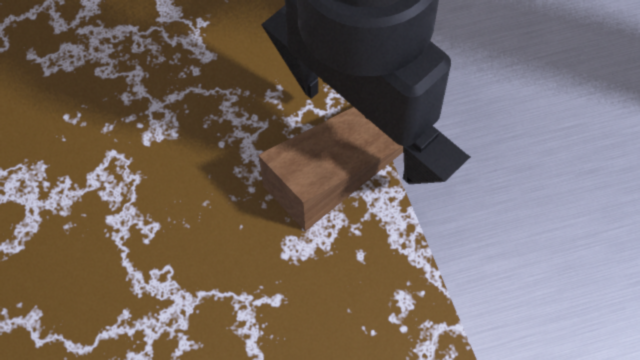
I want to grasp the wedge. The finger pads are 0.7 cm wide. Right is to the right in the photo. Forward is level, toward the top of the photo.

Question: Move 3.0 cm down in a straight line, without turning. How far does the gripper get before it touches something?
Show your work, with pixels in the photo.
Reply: Path of the gripper's tip: (359, 134) to (358, 156)
Height above the table: 1.7 cm to -1.2 cm
After 1.8 cm, a finger hits the table at (401, 190).
Answer: About 1.8 cm
